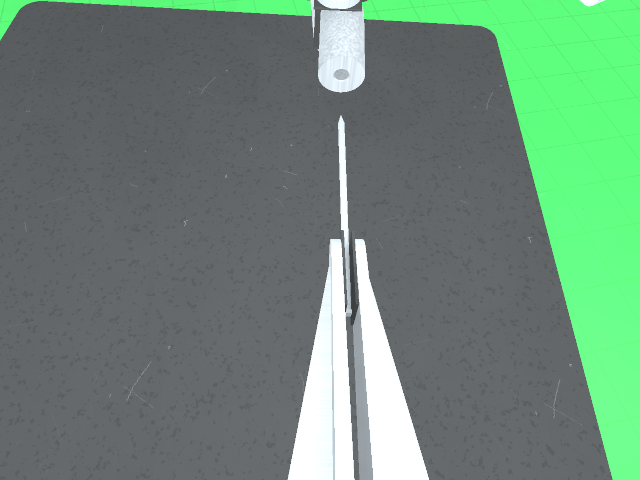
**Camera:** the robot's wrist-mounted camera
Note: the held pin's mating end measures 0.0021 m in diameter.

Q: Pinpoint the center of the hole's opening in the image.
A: (341, 75)
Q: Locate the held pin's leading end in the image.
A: (340, 115)
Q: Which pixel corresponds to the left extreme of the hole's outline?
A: (334, 75)
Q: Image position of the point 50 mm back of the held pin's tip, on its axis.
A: (345, 256)
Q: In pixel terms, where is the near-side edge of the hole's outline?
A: (341, 69)
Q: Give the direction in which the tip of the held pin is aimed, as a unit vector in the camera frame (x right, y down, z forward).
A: [-0.01, -0.92, 0.39]
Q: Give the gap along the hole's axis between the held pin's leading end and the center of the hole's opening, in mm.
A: 6 mm
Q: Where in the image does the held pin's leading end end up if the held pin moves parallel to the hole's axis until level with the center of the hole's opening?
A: (341, 100)
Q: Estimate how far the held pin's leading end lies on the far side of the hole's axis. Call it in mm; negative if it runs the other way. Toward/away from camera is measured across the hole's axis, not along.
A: 11
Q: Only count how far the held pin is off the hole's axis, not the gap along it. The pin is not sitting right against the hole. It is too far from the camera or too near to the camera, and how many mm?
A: Too far from the camera, by 11 mm.
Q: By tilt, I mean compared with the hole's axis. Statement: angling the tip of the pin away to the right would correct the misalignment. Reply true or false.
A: true
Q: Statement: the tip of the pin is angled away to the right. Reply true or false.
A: false
